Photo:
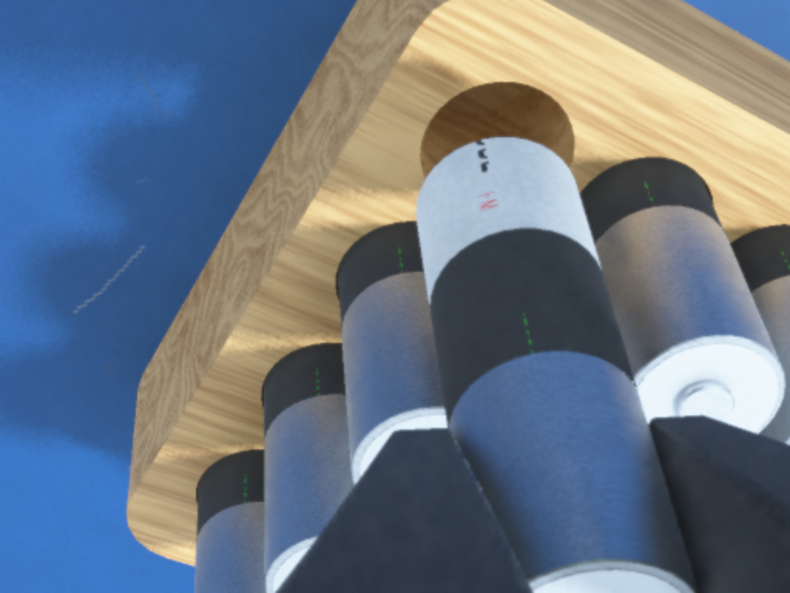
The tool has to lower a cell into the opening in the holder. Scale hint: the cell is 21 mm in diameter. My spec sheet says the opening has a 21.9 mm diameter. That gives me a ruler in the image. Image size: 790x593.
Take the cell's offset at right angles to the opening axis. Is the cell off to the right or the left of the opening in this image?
The left
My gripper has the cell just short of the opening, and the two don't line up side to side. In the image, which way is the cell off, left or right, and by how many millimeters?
Left, 1.7 mm
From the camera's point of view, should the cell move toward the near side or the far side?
Toward the far side.
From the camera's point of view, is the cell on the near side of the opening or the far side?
The near side.
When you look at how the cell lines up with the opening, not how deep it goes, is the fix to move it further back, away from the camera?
Yes
